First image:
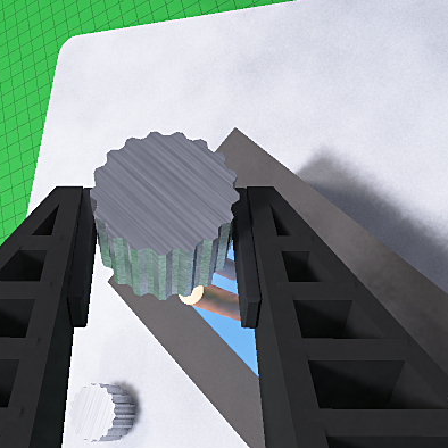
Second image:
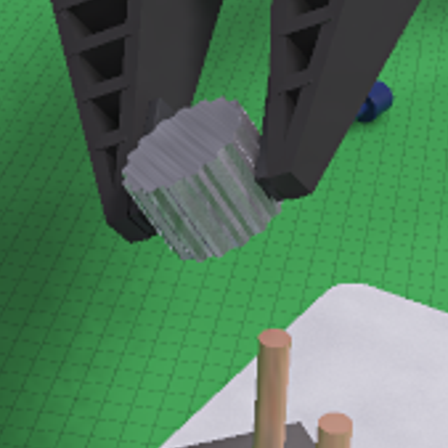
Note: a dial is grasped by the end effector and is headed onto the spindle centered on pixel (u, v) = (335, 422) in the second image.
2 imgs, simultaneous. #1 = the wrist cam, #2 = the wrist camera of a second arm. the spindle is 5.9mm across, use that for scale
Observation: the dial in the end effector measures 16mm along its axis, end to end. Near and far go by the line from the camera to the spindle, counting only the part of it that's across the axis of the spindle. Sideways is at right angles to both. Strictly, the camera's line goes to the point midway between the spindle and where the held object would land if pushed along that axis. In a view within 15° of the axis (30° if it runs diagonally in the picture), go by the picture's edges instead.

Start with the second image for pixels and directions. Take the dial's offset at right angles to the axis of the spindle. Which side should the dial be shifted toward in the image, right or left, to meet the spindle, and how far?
Right, 19.9 mm
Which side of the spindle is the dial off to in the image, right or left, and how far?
Left, 19.9 mm
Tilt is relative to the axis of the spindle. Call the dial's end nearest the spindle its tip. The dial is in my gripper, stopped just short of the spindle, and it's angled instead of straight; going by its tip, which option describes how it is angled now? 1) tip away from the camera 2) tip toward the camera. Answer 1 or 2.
1
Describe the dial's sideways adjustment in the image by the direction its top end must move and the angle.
Right, 32°
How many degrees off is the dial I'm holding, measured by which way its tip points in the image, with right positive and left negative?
32°
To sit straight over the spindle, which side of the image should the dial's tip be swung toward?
Left
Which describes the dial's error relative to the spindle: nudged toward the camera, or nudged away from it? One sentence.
It's nudged away from the camera.
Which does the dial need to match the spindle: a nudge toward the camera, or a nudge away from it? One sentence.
It needs a nudge toward the camera.
